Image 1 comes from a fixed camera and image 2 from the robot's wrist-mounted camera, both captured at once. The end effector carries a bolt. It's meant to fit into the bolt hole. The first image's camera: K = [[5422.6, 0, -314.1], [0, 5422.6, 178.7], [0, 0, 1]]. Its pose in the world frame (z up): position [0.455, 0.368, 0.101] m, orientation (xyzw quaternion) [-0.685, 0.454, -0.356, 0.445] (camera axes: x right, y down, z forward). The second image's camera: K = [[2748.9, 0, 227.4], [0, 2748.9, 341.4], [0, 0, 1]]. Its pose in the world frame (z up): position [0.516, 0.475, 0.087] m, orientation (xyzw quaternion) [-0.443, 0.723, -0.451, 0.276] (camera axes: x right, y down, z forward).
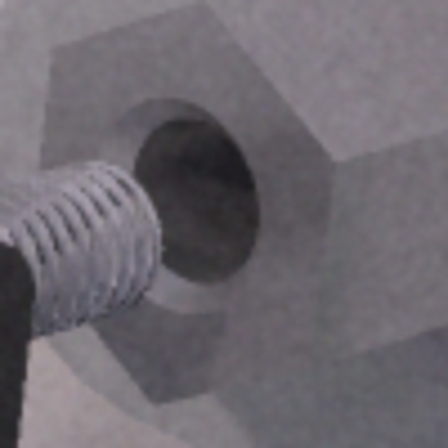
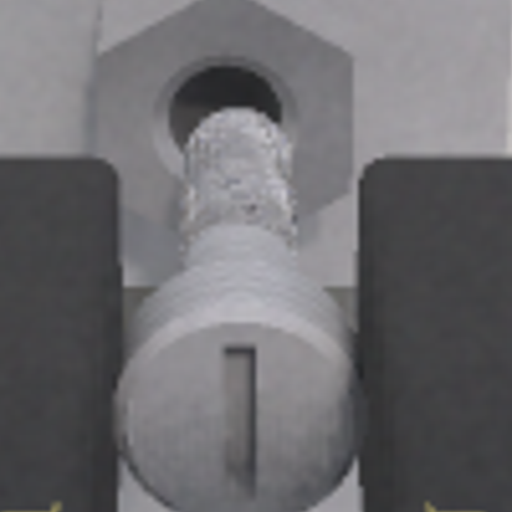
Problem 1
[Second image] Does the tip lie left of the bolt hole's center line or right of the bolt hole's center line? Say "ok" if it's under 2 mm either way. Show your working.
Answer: Tip at (237, 157), bolt hole at (225, 125)
Gap along the axis ≈ 4.7 mm
Pushed straight in, it lands at (237, 125)
Its miss has a component of 11.8 px right
Scale that way ≈ 17.69 px/mm
Offset = 11.8 / 17.69 = 0.7 mm
Final answer: ok
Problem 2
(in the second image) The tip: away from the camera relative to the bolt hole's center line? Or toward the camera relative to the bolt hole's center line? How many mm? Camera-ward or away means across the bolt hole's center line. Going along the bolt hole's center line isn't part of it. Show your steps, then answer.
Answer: The second image: tip at (237, 157), bolt hole at (225, 125)
The first image: tip at (107, 235), bolt hole at (178, 206)
Let g be the gap along the axis, d the offset away from the second image's camera, and s the offset to the right in the second image
s ≈ 0.7 mm
In the second image it looks 1.8 mm out along the axis: 0.37 g + 0.93 d - 0.01 s = 1.8
In the first image it looks 2.8 mm out along the axis: 0.69 g + 0.36 d - 0.63 s = 2.8
Solving: g = 4.6 mm, d = 0.1 mm
Final answer: 0.1 mm away
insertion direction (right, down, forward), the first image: [0.72, -0.18, 0.66]
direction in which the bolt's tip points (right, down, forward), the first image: [0.72, -0.18, 0.66]
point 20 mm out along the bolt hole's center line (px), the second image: (225, 272)
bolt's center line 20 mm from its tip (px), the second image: (239, 313)
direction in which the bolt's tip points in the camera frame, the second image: [0.00, -0.44, 0.90]
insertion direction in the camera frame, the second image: [0.00, -0.44, 0.90]
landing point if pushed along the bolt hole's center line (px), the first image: (191, 212)
